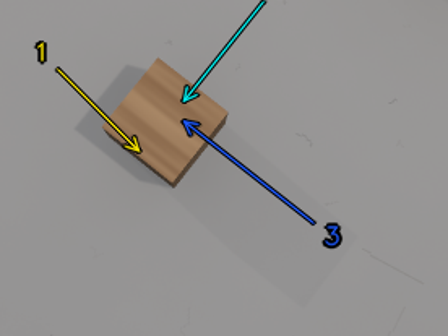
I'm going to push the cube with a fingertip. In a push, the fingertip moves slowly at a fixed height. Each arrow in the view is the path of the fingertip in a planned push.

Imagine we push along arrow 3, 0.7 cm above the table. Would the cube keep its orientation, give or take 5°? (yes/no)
no
